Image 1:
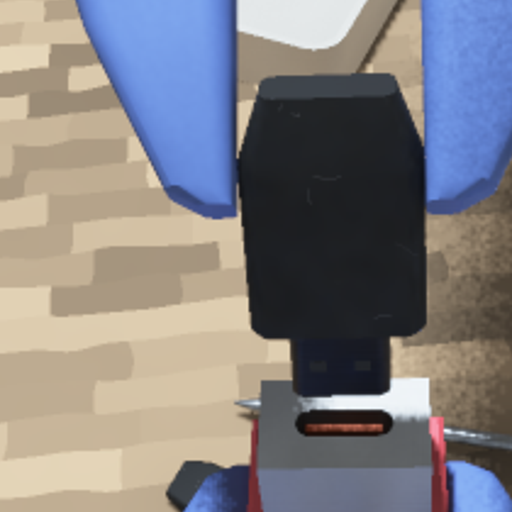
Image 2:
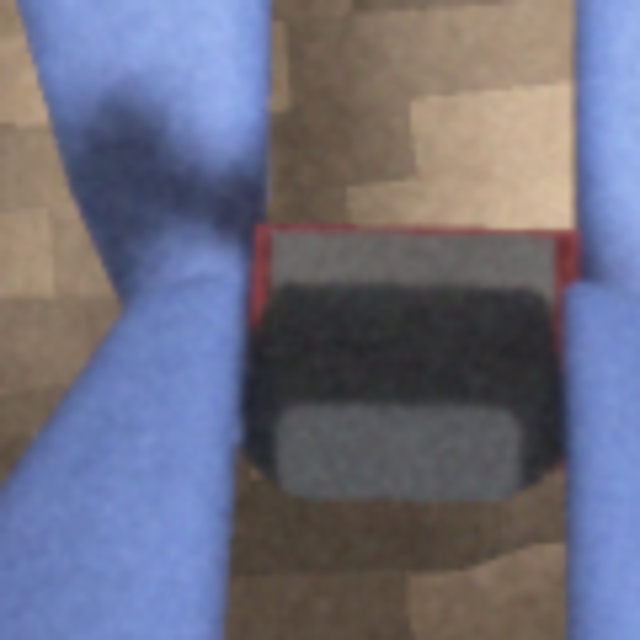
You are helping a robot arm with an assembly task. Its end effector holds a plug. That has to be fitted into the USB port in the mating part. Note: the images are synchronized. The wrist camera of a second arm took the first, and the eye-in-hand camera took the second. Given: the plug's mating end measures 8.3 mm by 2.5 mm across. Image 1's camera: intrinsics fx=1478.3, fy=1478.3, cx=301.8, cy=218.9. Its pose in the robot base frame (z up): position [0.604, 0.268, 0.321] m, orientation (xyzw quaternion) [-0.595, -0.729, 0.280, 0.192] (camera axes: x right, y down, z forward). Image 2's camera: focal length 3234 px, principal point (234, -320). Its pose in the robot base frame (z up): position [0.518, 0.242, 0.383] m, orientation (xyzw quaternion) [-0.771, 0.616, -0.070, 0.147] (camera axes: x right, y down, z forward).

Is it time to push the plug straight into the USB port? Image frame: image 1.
Not yet. Tilt the plug's back end 19 deg nearer to the camera, pivoting on its tip. Then guide it straight in.
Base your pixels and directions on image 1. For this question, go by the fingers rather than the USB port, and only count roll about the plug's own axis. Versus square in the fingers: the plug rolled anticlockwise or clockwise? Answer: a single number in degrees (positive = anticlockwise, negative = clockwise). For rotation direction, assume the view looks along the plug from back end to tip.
0
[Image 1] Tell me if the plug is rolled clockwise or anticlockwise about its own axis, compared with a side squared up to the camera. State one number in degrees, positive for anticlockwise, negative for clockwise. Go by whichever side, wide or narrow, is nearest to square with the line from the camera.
-3
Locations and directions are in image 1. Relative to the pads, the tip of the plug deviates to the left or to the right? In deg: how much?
0 deg
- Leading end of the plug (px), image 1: (342, 389)
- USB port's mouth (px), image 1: (344, 422)
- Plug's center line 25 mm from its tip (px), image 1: (329, 123)
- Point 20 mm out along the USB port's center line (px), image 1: (335, 279)
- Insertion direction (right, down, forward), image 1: [0.05, 0.65, 0.76]
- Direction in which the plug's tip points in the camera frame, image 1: [0.05, 0.86, 0.51]
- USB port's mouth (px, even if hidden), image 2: (411, 320)
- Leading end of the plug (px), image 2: (409, 307)
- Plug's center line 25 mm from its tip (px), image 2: (400, 434)
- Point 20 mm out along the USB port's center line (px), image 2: (402, 274)
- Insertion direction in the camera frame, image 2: [0.07, 0.30, 0.95]
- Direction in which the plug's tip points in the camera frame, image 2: [0.07, -0.02, 1.00]
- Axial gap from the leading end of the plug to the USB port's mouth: 0.0053 m
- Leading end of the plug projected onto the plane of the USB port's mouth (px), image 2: (411, 318)
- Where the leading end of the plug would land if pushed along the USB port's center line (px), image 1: (344, 423)
